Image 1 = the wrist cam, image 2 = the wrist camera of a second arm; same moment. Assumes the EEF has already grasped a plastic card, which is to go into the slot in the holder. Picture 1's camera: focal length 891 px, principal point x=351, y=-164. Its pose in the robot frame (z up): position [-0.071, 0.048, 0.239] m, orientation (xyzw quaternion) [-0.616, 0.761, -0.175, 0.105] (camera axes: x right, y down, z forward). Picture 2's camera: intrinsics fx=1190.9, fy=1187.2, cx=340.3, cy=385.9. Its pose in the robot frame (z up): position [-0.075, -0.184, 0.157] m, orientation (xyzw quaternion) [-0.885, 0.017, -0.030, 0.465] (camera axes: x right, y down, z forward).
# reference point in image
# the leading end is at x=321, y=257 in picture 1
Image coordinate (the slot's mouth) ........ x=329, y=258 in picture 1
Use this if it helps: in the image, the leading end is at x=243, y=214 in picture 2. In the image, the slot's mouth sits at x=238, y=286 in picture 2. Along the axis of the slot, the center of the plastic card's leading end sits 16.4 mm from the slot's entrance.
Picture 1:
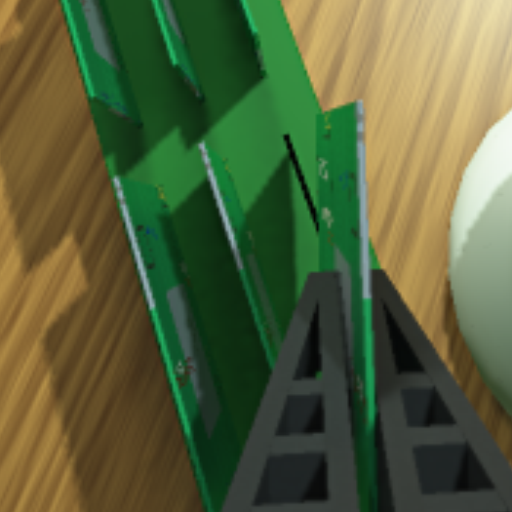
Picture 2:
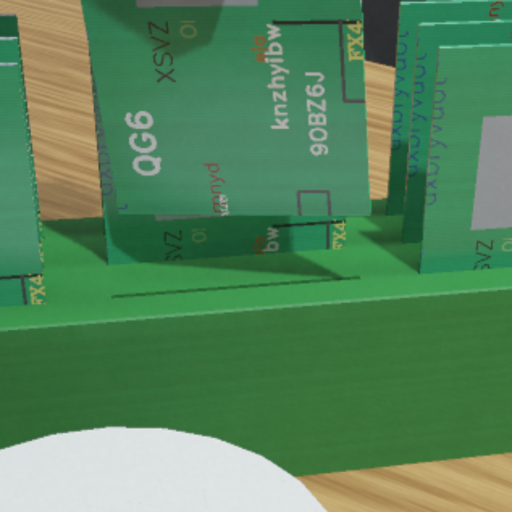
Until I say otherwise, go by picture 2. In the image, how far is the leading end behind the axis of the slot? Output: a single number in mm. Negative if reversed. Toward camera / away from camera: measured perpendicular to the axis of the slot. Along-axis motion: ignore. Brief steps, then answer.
Leading end at x=243, y=214, slot at x=238, y=286
Gap along the axis ≈ 16.4 mm
Pushed straight in, it lands at x=244, y=282
Its miss has a component of 4.6 px away from the viewer
Scale that way ≈ 2.27 px/mm
Offset = 4.6 / 2.27 = 2.0 mm
Answer: 2.0
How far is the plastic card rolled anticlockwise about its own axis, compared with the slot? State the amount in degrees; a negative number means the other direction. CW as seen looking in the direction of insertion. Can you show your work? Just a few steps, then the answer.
Across its leading end, its midline runs from x=125, y=213 to x=364, y=215
Matched to the slot, that would run from x=121, y=233 to x=361, y=196
So it's rolled about 20° clockwise
Answer: -20
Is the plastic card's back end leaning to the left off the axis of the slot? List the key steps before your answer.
Leading end at x=243, y=214
30 mm back along its center line: x=228, y=78
If it were straight, that would be at x=242, y=77
The difference has a component of 14.0 px to the left
At about 5.11 px/mm, that's 14.0 / 5.11 = 2.7 mm
Its back end leans asin(2.7 / 30) = 5° that way, so its leading end points to the right
Answer: yes
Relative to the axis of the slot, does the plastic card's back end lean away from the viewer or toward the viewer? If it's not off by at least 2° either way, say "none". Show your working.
If it were straight, the plastic card would be seen about 64° from end-on
It's seen about 63° from end-on
Its back end leans 64 - 63 = 1° toward the viewer, so its leading end points away from the viewer
Answer: none
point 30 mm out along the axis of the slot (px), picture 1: x=335, y=264
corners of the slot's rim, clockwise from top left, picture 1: x=284, y=139, x=289, y=137, x=379, y=387, x=373, y=390
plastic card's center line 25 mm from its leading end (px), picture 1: x=329, y=276
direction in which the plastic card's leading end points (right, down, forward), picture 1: [-0.09, 0.31, 0.94]
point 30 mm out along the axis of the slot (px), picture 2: x=236, y=158
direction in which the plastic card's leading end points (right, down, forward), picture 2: [0.05, 0.81, 0.58]
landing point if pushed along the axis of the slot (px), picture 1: x=319, y=254
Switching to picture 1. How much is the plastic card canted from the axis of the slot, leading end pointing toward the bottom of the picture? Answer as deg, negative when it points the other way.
-5
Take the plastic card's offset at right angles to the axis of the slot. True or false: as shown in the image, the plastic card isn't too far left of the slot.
False
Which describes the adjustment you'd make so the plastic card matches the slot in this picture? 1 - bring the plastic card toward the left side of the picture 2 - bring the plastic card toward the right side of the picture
2
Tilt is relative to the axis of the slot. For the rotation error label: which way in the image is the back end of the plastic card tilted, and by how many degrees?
Right, 2°
